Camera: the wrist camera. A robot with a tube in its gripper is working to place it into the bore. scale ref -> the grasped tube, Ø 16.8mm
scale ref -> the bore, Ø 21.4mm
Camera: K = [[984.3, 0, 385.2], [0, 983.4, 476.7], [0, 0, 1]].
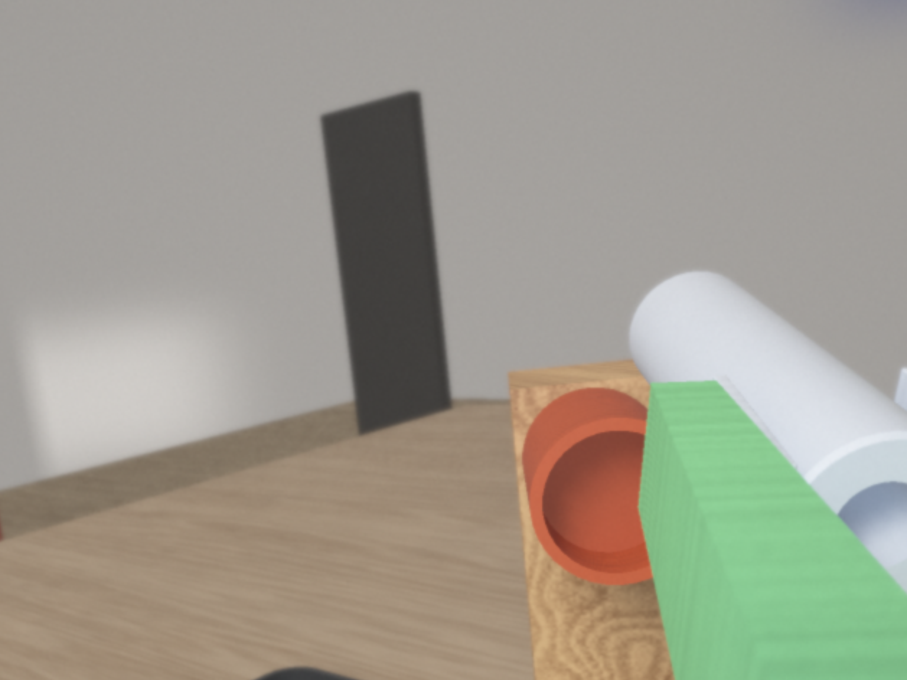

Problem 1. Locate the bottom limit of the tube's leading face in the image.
(683, 392)

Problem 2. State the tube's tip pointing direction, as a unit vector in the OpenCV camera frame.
[-0.01, -0.42, 0.91]

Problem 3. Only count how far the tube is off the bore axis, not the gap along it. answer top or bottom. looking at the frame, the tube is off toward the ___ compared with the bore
top

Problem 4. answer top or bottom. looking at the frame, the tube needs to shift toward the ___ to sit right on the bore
bottom

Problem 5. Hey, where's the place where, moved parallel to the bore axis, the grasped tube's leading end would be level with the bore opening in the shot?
(685, 330)

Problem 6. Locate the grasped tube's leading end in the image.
(691, 333)

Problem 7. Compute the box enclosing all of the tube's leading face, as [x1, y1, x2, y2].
[629, 271, 754, 391]

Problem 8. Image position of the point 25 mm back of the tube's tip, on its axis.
(756, 398)

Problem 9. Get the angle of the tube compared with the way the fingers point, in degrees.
4

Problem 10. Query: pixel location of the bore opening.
(616, 503)

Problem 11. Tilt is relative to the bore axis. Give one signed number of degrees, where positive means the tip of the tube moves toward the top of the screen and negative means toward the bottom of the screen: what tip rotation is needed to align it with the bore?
-12

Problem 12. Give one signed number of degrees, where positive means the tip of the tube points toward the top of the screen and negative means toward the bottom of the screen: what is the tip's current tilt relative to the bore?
12

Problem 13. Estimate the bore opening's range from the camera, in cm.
14.6 cm
